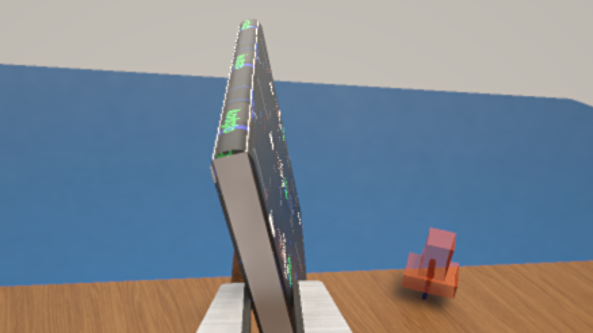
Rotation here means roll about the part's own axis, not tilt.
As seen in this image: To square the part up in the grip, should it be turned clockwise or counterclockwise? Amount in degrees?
clockwise, 11 degrees
